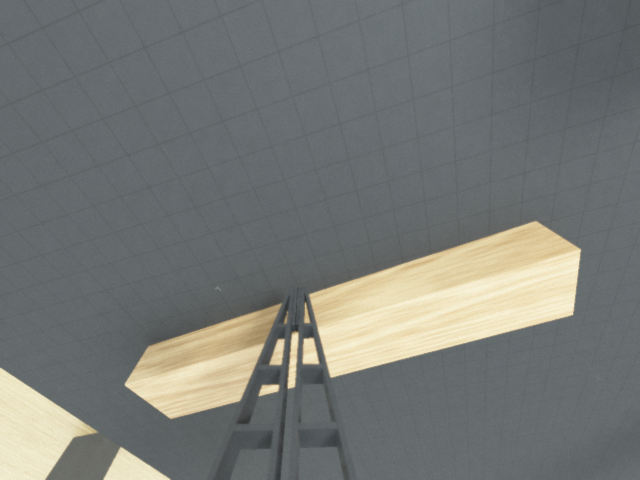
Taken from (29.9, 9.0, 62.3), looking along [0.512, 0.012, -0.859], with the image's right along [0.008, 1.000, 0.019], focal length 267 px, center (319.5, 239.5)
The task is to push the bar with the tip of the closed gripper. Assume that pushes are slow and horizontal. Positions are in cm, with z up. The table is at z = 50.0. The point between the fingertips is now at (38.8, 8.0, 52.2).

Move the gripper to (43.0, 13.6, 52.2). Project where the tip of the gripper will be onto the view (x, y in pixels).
(398, 343)

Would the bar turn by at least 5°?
Yes.
